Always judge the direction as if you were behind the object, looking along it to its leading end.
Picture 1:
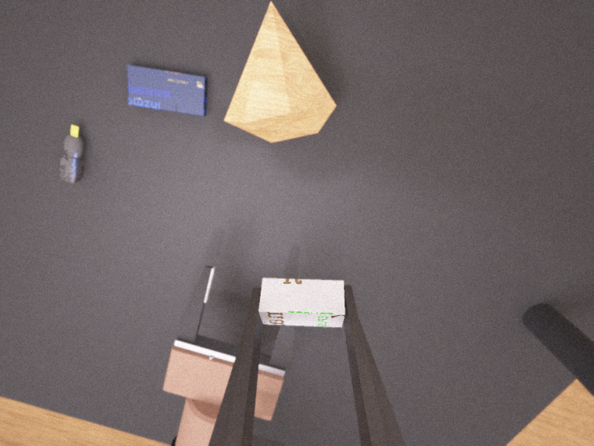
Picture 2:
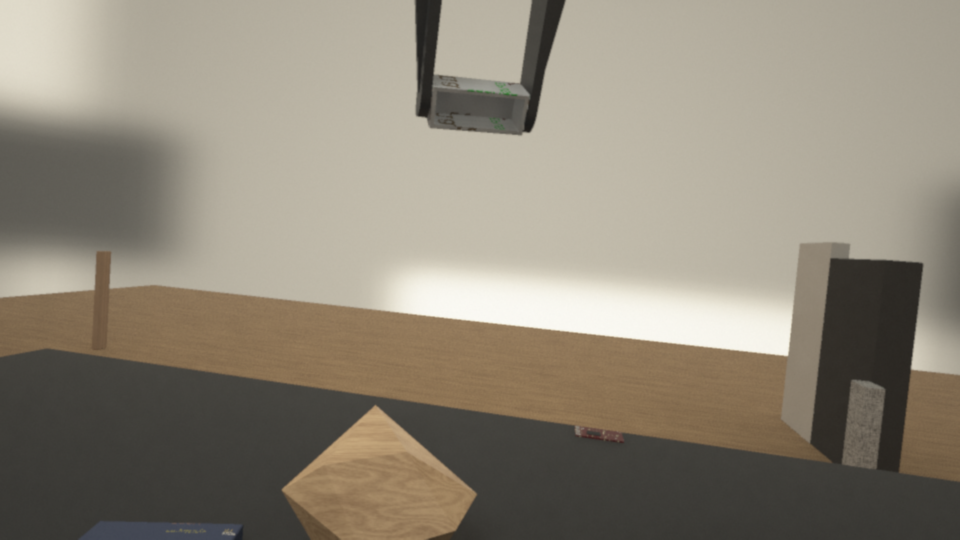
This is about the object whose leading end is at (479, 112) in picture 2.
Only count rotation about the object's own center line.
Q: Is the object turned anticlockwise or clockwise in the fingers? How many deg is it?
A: 4° clockwise
